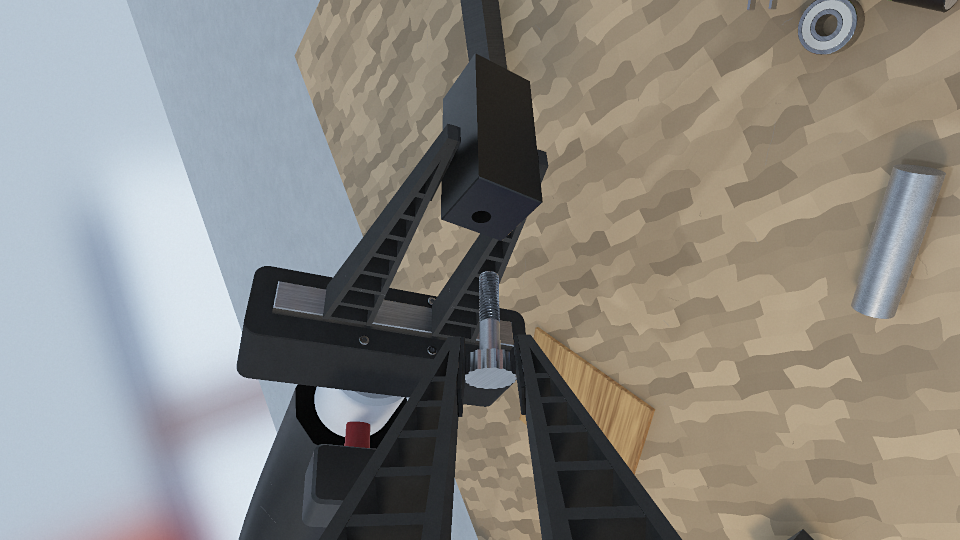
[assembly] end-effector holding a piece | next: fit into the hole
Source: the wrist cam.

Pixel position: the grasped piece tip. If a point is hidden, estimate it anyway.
(489, 276)
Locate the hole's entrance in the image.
(481, 217)
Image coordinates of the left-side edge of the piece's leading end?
(479, 276)
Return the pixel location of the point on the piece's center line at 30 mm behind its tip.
(490, 368)
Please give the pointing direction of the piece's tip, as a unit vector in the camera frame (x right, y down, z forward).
[-0.01, -0.83, 0.56]
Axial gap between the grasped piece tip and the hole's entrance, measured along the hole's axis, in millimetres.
29.3 mm
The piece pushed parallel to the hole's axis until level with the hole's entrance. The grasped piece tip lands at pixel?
(486, 201)
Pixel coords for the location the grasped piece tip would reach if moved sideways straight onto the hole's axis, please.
(483, 290)
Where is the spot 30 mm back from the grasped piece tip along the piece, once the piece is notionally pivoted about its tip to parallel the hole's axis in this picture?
(492, 368)
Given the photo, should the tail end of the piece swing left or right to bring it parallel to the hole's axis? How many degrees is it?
Right, 1°
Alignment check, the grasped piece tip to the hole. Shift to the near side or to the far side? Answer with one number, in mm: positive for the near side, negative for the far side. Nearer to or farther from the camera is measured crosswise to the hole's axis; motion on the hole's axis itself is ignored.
-8.0
